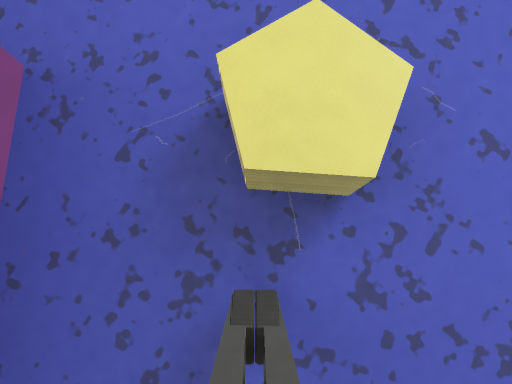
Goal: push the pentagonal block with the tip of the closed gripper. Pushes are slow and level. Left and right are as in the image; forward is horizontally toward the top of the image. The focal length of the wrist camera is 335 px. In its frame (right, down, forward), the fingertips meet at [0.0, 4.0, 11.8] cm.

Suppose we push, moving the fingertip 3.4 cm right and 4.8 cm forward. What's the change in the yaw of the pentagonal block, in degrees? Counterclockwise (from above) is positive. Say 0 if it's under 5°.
16
